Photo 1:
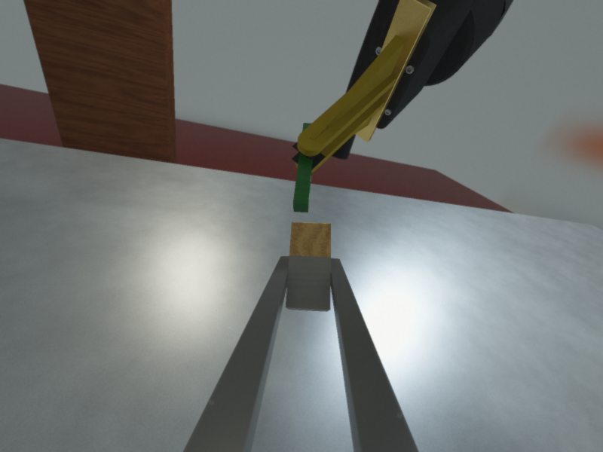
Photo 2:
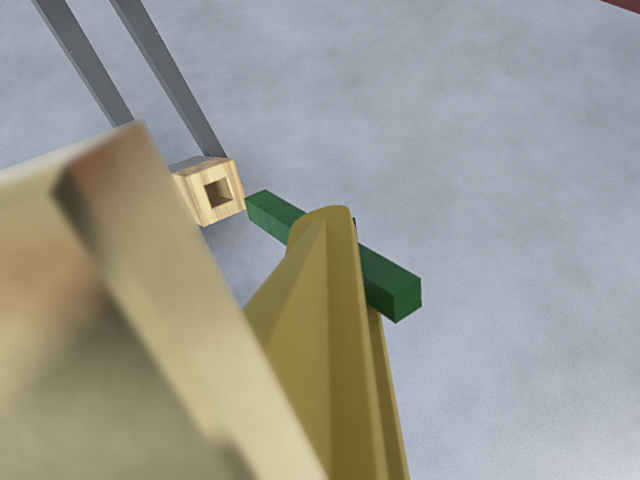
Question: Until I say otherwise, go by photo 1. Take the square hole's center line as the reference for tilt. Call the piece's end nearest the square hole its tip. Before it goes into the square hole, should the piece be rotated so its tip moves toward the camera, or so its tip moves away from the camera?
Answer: It should be rotated so its tip moves away from the camera.

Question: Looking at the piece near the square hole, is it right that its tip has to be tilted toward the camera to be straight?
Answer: No

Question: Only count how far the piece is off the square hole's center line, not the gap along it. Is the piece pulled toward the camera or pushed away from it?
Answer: pushed

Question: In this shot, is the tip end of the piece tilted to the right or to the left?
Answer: It's tilted to the left.

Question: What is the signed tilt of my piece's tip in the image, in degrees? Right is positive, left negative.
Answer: -2°

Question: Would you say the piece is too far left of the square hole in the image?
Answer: Yes

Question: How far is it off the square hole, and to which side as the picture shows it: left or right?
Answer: 6 mm to the left

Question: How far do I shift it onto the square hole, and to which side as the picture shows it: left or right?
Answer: 6 mm to the right
